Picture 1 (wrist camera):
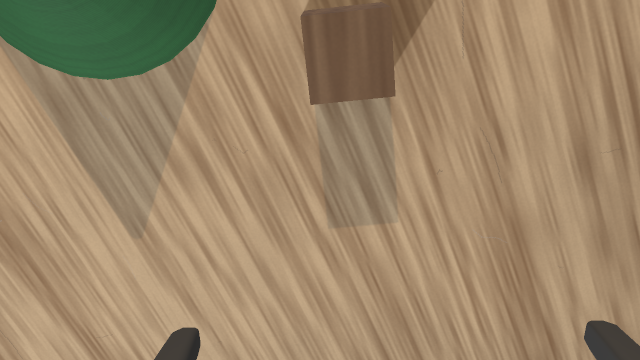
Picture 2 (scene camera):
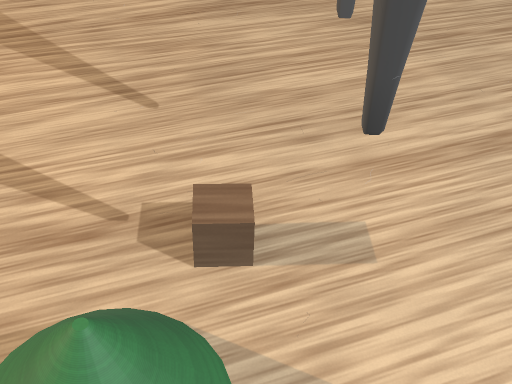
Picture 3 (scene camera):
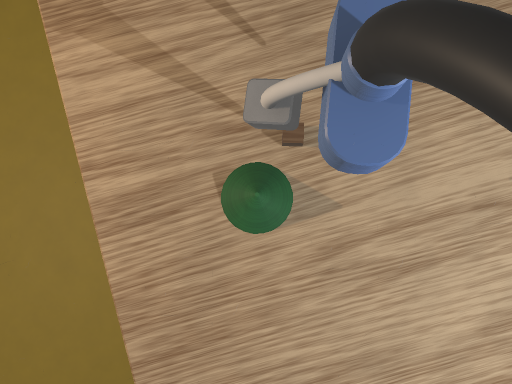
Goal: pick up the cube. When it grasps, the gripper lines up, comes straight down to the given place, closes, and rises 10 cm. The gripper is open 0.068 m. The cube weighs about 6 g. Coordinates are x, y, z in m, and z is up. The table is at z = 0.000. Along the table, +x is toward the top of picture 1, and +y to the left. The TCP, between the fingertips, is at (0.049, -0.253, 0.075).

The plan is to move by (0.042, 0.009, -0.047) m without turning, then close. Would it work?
No

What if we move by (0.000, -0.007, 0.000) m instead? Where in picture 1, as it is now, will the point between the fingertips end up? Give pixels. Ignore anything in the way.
(433, 334)
